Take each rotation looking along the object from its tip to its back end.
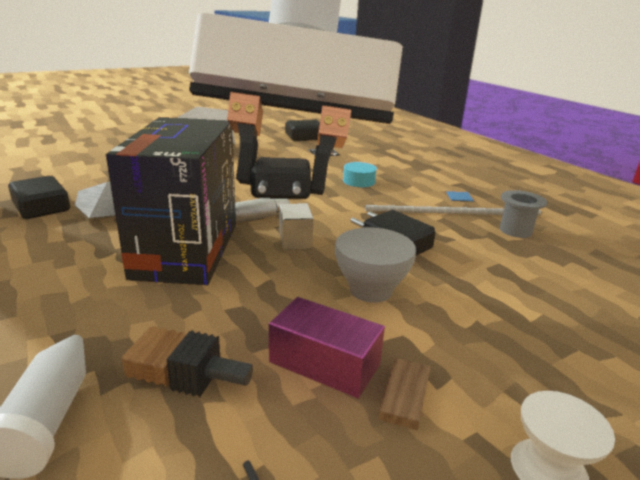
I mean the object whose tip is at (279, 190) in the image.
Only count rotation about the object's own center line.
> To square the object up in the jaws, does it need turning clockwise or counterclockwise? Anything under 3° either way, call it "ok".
Clockwise
